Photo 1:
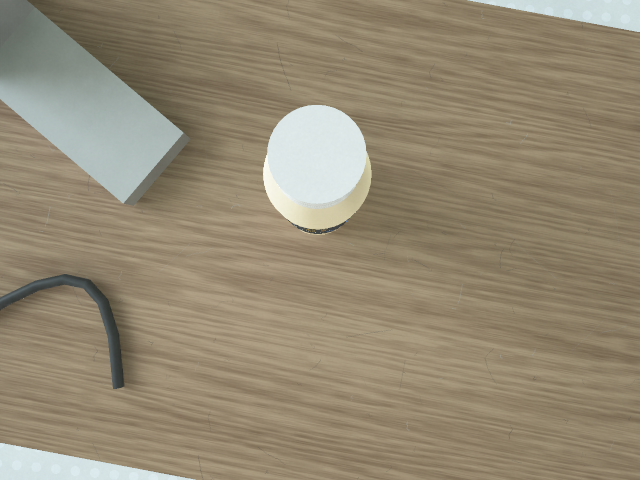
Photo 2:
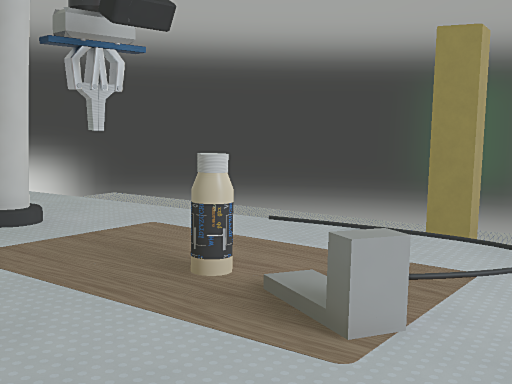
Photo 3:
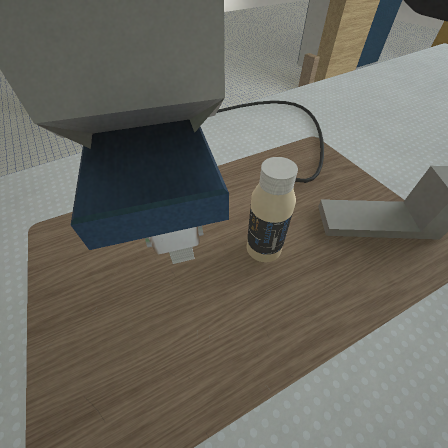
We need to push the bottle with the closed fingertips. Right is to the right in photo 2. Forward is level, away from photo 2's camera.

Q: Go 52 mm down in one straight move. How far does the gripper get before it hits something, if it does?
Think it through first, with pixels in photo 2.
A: Path of the gripper's tip: [96, 130] to [96, 185]
Height above the table: 128 mm to 76 mm
Nothing is in the way.
Answer: All the way
